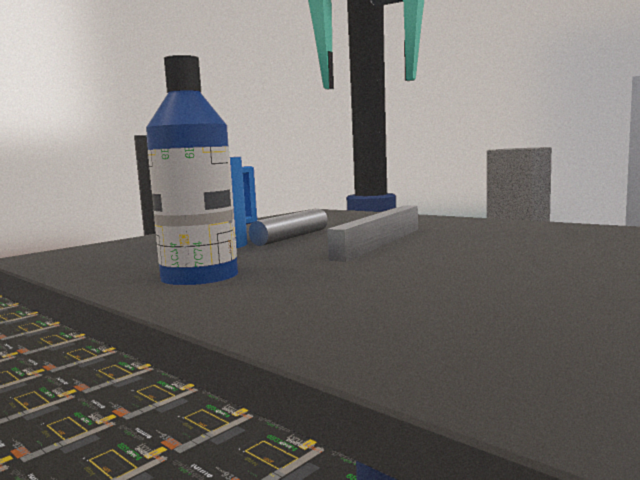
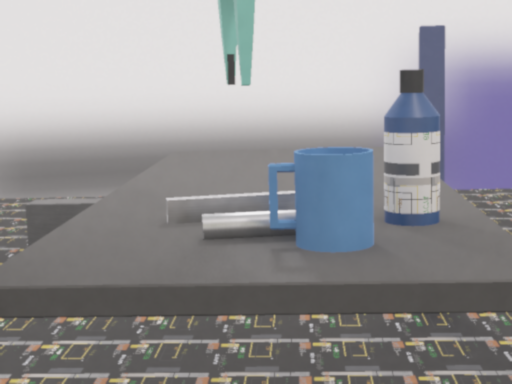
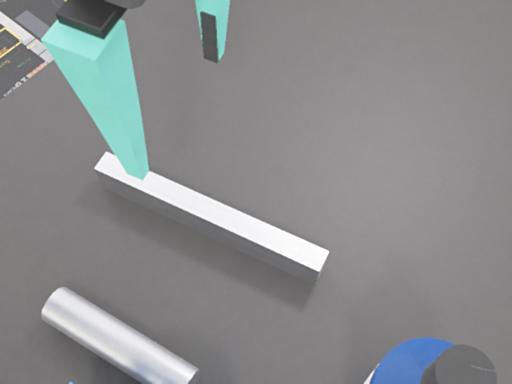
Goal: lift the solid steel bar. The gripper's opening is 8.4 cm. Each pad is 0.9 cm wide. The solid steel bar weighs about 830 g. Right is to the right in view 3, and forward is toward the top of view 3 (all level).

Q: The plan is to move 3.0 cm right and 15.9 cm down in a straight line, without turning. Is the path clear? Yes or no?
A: Yes
